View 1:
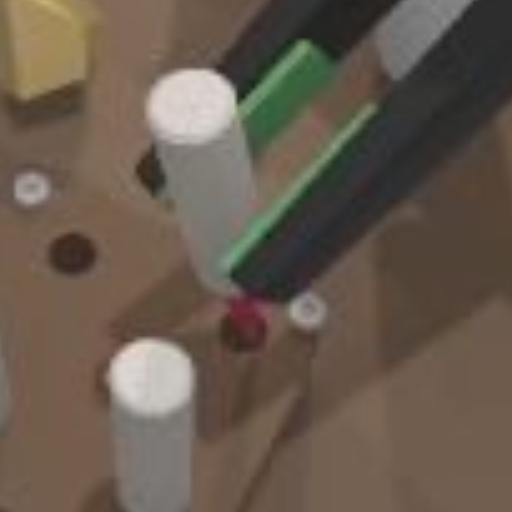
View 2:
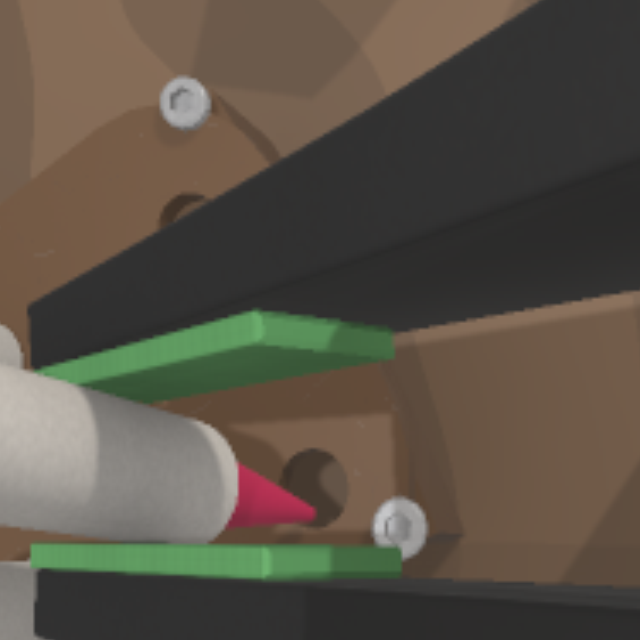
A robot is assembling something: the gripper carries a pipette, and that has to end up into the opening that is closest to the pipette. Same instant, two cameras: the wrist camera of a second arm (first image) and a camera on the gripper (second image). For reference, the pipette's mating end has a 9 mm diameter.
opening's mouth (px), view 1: [243, 331]
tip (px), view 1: [253, 338]
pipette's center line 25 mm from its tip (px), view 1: [237, 279]
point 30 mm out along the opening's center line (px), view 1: [251, 252]
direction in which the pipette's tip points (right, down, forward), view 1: [0.15, 0.39, 0.91]
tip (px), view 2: [309, 513]
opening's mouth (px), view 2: [313, 488]
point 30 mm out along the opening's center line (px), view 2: [238, 477]
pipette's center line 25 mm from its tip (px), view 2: [215, 491]
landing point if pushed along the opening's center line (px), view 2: [312, 514]
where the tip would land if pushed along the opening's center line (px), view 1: [252, 342]

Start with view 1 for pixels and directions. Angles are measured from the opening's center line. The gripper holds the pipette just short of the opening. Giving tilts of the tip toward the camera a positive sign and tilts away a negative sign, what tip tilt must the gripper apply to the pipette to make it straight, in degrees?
+3.3°

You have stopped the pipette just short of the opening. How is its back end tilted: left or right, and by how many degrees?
Left, 8.8°

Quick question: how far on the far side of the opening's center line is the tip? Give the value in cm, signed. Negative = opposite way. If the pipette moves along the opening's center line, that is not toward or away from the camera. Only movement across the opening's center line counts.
-0.22

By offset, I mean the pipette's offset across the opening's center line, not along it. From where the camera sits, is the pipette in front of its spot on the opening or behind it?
in front
